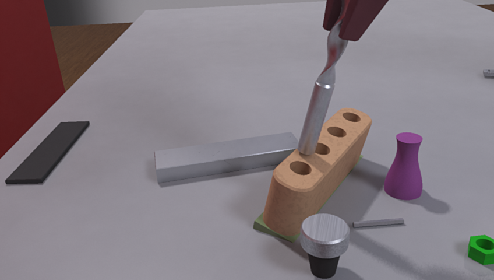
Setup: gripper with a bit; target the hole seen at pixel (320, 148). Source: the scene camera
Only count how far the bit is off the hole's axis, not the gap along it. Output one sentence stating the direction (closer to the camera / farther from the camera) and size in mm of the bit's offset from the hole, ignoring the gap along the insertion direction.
The bit is 11 mm closer to the camera.
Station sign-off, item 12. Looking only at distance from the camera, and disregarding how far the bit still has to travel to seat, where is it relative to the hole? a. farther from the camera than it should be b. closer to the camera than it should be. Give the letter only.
b
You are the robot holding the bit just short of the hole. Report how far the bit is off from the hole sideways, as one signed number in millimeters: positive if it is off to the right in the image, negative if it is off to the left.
-9 mm
